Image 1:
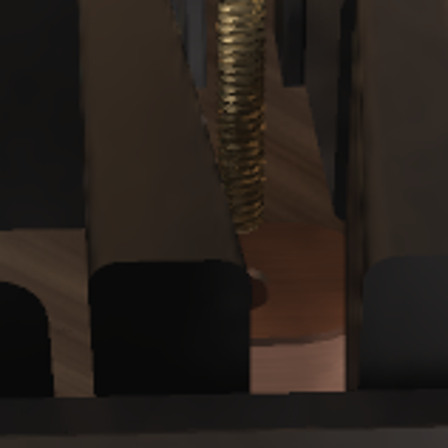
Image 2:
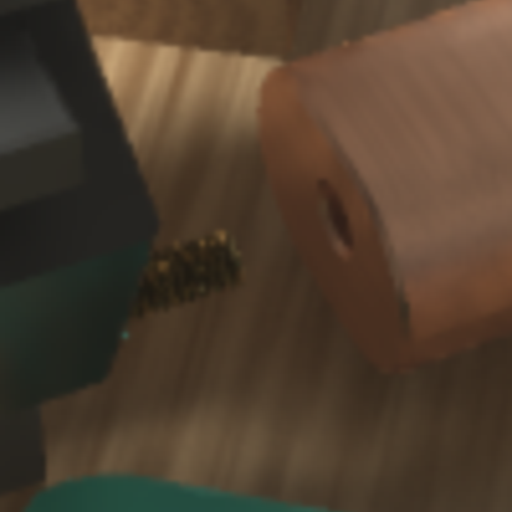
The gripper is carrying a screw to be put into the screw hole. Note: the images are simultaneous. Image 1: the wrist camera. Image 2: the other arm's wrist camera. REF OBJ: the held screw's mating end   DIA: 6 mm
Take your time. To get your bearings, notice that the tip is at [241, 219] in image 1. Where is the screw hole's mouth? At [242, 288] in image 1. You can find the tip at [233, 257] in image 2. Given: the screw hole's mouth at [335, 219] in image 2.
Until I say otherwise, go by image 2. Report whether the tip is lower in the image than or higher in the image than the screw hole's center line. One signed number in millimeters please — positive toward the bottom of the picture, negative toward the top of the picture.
0.2
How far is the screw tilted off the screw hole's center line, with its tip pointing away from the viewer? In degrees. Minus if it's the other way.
-1
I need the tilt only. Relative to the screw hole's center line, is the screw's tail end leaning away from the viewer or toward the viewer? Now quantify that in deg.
Away, 1°
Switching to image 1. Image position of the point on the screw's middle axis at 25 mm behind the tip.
[241, 47]
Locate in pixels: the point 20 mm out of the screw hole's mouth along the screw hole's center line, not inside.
[238, 159]
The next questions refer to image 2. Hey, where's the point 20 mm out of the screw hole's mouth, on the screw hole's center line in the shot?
[142, 286]
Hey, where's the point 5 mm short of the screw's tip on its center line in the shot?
[185, 273]
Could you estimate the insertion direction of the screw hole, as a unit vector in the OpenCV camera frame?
[0.91, -0.34, 0.26]
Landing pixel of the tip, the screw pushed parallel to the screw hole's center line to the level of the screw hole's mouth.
[334, 221]
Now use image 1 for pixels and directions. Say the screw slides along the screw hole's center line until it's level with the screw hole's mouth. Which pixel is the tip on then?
[243, 285]
